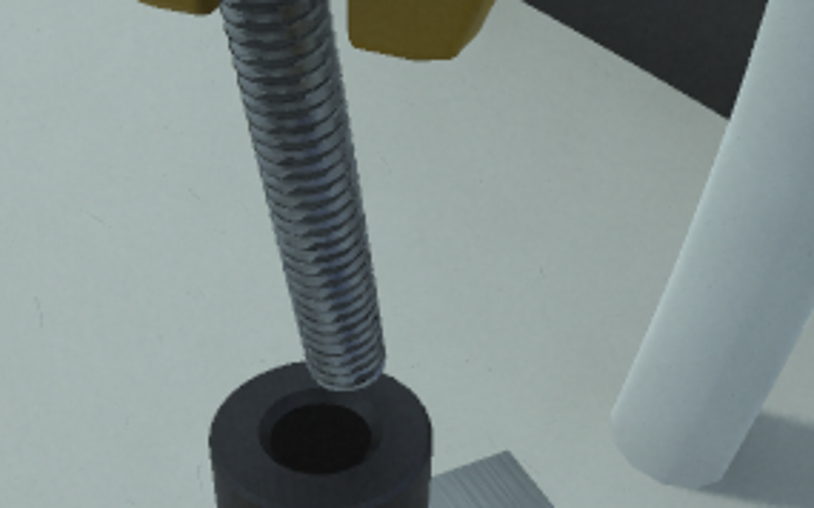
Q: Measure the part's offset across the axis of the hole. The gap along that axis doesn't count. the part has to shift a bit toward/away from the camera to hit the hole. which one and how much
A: toward, 4.6 mm
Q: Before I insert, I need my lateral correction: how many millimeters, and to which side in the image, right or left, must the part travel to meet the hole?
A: 2.1 mm, left
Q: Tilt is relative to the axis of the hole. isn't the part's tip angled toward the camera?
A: no
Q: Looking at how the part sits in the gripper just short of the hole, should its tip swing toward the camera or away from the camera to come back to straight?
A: Its tip should swing 13° toward the camera.
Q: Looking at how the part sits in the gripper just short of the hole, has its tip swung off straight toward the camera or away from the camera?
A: Its tip has swung 13° away from the camera.
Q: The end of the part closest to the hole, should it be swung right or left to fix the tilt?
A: It should be swung left.
